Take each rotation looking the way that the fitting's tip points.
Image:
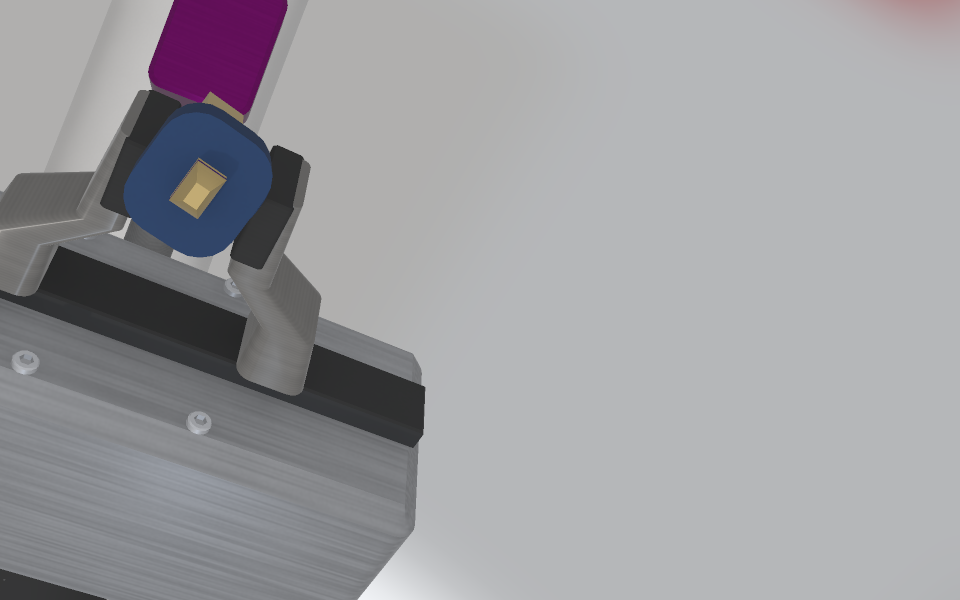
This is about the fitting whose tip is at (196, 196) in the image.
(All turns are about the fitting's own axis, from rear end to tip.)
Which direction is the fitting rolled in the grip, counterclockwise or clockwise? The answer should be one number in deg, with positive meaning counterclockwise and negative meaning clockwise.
12.1
